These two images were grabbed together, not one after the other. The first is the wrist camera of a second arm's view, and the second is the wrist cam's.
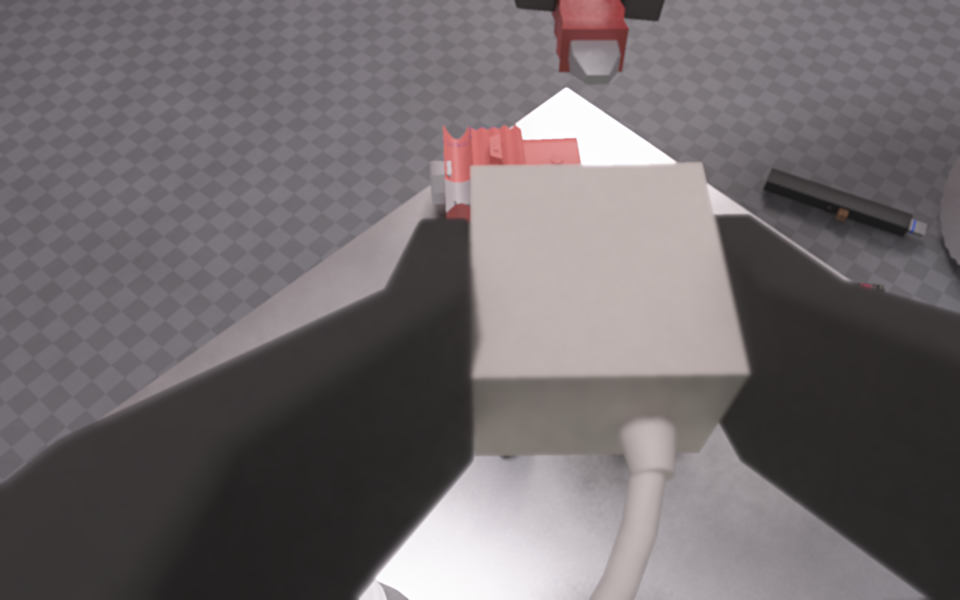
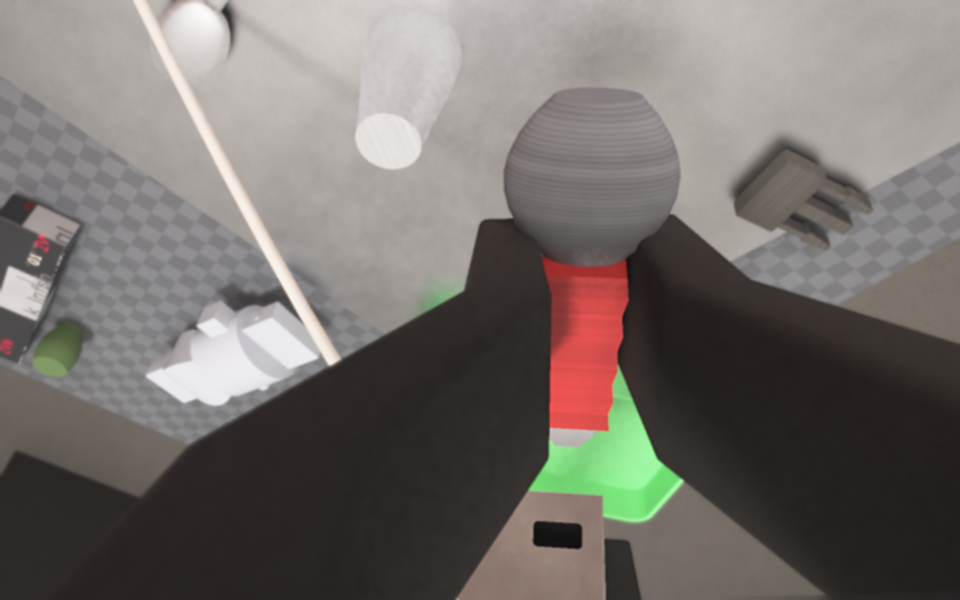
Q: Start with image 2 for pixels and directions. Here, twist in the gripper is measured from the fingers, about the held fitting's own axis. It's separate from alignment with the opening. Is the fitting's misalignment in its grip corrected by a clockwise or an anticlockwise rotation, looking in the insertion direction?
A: Anticlockwise
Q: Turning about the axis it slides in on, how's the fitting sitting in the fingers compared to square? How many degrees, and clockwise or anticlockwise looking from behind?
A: 6 degrees clockwise
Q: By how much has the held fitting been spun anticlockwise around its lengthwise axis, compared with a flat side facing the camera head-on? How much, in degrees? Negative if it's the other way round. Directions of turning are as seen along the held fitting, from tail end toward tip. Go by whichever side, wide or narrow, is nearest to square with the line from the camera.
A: 4
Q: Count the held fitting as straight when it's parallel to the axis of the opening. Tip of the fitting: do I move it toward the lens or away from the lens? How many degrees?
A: Away from the lens, 6°
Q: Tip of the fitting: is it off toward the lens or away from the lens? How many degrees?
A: Toward the lens, 6°
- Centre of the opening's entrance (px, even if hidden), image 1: (618, 227)
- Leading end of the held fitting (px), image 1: (597, 79)
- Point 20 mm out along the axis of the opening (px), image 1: (604, 122)
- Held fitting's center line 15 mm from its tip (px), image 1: (588, 26)
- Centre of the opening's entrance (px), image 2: (557, 534)
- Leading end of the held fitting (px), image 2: (566, 441)
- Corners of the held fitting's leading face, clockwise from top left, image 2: (554, 436), (578, 437), (578, 447), (554, 445)
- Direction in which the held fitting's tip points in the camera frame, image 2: [0.02, 0.76, 0.65]
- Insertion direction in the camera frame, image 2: [0.03, 0.68, 0.73]
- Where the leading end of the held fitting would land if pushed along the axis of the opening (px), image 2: (557, 533)
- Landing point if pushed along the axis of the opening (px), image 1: (618, 228)
